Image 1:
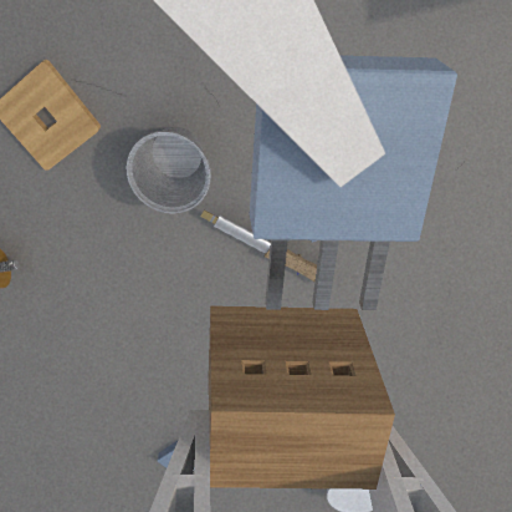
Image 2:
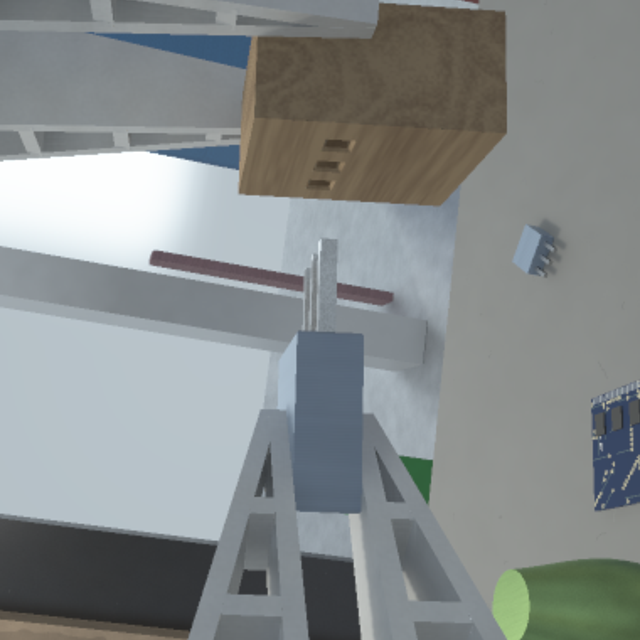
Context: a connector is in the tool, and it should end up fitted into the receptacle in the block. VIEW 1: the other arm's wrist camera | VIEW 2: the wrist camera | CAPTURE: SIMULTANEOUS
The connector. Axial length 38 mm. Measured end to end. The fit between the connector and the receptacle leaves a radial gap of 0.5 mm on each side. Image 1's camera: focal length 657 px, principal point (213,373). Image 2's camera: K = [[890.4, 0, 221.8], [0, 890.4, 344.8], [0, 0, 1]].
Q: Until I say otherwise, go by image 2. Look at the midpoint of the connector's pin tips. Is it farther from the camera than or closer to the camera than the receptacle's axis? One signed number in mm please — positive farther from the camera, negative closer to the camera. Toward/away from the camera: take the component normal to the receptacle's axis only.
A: 2.1
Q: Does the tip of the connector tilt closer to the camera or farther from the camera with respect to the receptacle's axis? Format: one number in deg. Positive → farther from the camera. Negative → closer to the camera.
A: 0.0
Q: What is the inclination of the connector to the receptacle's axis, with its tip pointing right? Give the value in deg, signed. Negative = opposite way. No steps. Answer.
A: 0.0
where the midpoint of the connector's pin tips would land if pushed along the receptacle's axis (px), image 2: (321,171)
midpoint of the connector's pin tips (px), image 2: (319,256)
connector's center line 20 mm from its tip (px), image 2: (316,388)
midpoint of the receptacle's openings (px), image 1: (298,368)
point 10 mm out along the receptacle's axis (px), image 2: (327,230)
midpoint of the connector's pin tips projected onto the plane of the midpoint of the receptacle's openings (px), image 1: (311,370)
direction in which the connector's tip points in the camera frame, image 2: [0.04, -0.98, 0.17]
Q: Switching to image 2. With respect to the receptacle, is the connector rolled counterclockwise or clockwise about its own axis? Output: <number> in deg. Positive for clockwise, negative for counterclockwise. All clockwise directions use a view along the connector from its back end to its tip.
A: -1.0
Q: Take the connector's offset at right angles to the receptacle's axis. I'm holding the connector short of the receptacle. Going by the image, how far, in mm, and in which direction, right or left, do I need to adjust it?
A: 1.0 mm, right
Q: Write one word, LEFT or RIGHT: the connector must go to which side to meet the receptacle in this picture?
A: RIGHT
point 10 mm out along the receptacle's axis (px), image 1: (304,320)
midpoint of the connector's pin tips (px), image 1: (320,306)
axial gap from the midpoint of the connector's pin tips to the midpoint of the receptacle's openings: 13.3 mm
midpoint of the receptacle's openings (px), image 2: (328,166)
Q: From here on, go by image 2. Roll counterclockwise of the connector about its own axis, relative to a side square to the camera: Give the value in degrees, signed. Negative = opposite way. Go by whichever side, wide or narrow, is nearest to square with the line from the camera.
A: -7.8
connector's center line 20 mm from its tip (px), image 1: (336,190)
